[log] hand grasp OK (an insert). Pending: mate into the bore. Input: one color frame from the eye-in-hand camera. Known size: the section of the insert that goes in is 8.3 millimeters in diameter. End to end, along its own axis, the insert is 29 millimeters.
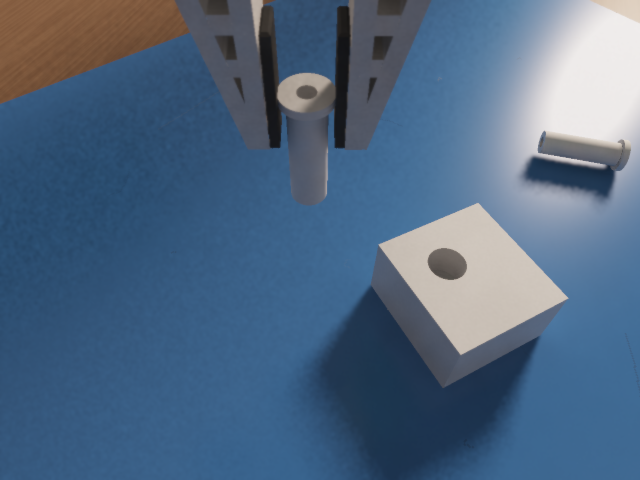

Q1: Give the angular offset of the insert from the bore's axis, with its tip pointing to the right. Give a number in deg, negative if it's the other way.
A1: 1.0

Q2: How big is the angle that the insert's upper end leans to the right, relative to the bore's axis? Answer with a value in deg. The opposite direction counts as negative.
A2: -1.0

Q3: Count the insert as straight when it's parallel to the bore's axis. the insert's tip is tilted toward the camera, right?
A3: no

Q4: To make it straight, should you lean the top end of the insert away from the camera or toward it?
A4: away

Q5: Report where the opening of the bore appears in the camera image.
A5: [447, 263]

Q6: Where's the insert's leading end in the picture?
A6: [309, 191]

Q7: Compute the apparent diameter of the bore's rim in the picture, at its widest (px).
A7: 40

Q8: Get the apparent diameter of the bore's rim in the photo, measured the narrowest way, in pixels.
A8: 31

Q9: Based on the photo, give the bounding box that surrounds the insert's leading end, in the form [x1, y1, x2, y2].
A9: [291, 178, 326, 205]

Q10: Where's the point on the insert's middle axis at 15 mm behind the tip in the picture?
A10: [307, 144]

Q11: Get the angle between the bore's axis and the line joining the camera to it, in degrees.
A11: 38.5

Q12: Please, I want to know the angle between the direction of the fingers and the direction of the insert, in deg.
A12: 0.0

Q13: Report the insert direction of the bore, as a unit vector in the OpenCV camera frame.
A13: [-0.03, 0.62, 0.79]

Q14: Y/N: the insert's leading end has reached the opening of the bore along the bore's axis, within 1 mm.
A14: no

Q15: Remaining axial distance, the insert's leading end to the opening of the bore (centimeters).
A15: 2.39 cm
